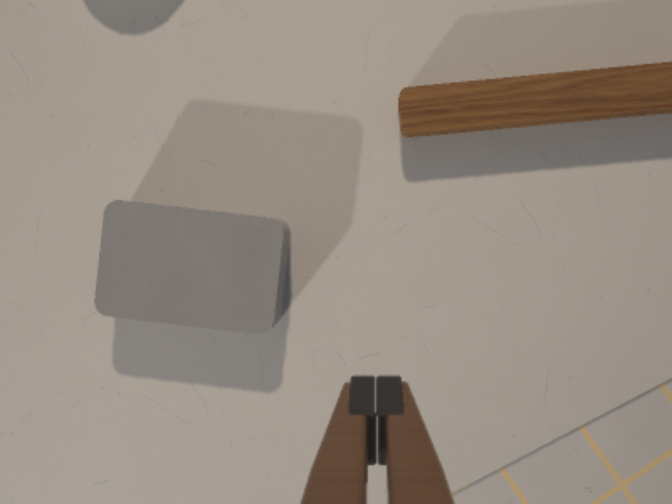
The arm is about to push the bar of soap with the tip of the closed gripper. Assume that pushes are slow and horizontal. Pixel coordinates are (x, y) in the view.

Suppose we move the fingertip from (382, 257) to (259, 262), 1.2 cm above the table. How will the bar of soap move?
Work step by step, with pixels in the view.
In the view, it goes mostly left.
The center of mass is at (195, 265).
The push's line passes through the center of mass.
Pushing left, through the center of mass, slides it with almost no turn.
Answer: It slides along with almost no turn.
